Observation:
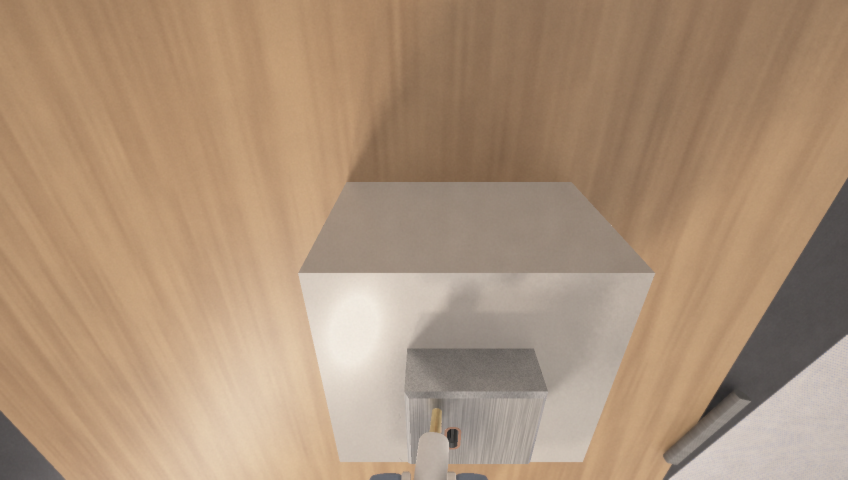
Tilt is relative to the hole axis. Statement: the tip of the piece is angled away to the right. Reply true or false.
true
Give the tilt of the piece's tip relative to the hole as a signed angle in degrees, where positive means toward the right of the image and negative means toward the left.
+6°
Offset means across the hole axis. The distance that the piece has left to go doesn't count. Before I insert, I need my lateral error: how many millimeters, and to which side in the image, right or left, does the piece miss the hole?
3.7 mm, left
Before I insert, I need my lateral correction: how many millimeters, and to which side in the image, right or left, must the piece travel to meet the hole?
3.7 mm, right
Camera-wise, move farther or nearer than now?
Farther
